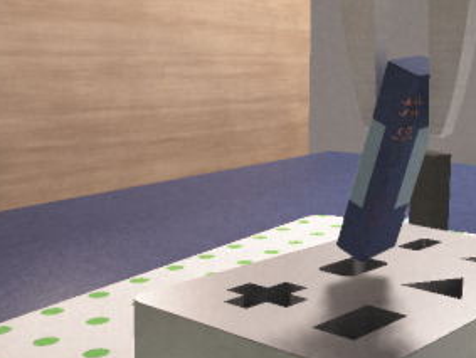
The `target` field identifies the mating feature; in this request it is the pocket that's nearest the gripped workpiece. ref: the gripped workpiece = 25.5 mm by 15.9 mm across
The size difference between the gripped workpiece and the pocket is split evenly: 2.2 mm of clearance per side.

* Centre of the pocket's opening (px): (353, 266)
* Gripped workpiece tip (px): (366, 245)
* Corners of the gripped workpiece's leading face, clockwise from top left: (335, 245), (370, 229), (396, 245), (361, 262)
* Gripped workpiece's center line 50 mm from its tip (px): (397, 142)
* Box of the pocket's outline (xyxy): [313, 255, 392, 278]
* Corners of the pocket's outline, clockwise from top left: (313, 269), (357, 255), (392, 263), (349, 278)
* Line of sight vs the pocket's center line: 73.9 deg
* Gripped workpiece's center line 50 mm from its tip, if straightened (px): (369, 128)
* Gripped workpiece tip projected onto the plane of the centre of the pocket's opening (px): (365, 275)

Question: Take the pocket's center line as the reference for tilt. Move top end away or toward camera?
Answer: away

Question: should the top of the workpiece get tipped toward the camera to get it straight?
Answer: no

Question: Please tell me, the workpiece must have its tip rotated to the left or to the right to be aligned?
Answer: To the right.

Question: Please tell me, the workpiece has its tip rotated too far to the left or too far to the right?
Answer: Too far to the left.

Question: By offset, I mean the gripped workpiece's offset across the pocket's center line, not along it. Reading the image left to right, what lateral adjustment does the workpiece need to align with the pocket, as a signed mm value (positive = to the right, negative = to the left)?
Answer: -5 mm

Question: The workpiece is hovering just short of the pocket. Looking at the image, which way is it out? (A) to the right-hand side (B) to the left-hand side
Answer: A

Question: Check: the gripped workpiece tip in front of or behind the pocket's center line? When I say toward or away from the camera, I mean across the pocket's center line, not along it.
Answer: In front

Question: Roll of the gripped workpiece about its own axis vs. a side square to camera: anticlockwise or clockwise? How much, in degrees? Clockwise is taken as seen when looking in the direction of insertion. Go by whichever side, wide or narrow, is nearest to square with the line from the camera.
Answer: Clockwise, 30.3 deg
